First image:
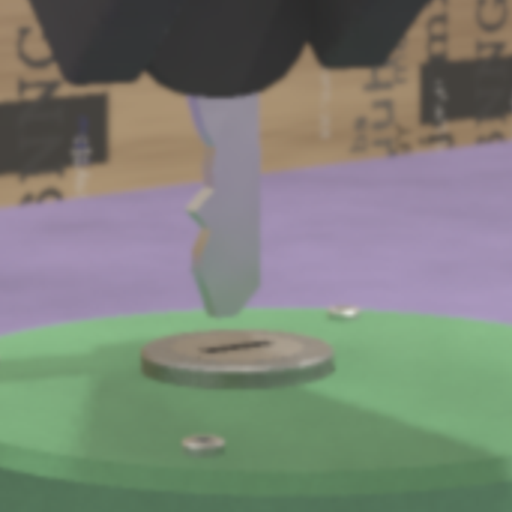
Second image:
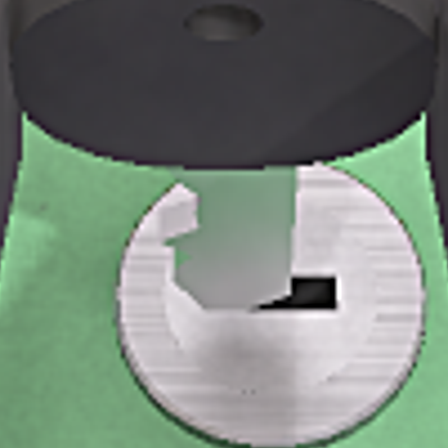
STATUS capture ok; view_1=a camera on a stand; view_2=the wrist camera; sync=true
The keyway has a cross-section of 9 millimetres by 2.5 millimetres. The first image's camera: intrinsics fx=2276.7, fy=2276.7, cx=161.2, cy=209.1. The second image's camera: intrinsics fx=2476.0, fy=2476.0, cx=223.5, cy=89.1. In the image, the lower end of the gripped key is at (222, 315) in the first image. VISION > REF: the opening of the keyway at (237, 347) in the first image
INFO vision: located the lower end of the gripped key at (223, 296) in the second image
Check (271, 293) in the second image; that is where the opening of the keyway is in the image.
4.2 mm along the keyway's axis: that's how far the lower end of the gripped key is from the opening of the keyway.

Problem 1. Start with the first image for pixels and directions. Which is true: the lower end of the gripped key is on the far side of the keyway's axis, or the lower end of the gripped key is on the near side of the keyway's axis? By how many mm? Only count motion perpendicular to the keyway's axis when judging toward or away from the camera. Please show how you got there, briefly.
The first image: tip at (222, 315), keyway at (237, 347)
The second image: tip at (223, 296), keyway at (271, 293)
Let g be the gap along the axis, d the offset away from the first image's camera, and s the offset to the right in the first image
s ≈ -1.6 mm
In the first image it looks 3.4 mm out along the axis: 0.98 g + 0.2 d = 3.4
In the second image it looks -0.4 mm out along the axis: 0.37 g + 0.8 d - 0.47 s = -0.4
Solving: g = 4.2 mm, d = -3.4 mm
=> Near side, 3.4 mm
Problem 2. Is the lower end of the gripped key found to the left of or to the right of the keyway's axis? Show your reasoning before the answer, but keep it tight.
Tip at (222, 315), keyway at (237, 347)
Gap along the axis ≈ 4.2 mm
Pushed straight in, it lands at (222, 353)
Its miss has a component of 15.0 px left
Scale that way ≈ 9.11 px/mm
Offset = 15.0 / 9.11 = 1.6 mm
=> Left
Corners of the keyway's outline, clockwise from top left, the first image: (196, 350), (264, 340), (277, 344), (209, 354)
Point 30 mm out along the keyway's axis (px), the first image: (235, 76)
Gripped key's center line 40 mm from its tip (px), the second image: (223, 13)
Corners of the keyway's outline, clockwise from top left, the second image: (205, 275), (336, 276), (337, 311), (204, 310)
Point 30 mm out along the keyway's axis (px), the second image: (279, 100)
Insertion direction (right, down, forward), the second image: [0.00, 0.44, 0.90]
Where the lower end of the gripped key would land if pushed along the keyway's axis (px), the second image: (223, 319)
